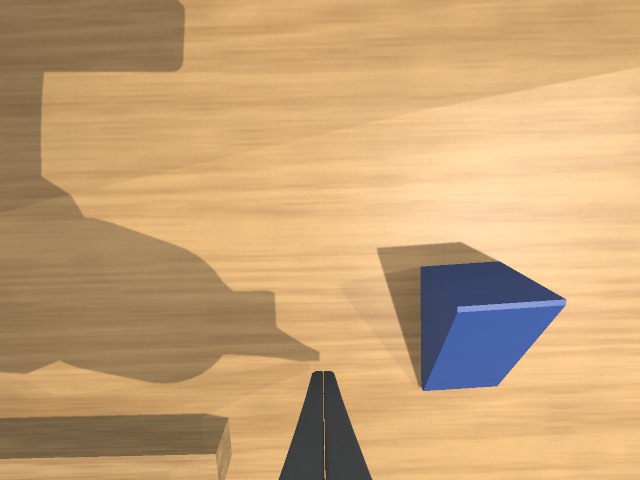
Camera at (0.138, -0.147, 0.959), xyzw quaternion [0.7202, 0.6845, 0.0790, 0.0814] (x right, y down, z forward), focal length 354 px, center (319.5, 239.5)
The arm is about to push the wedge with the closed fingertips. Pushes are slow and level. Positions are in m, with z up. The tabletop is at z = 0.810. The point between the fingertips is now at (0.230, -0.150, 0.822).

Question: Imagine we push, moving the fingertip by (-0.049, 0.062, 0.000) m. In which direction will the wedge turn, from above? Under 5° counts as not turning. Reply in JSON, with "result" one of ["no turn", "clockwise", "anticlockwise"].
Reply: {"result": "clockwise"}
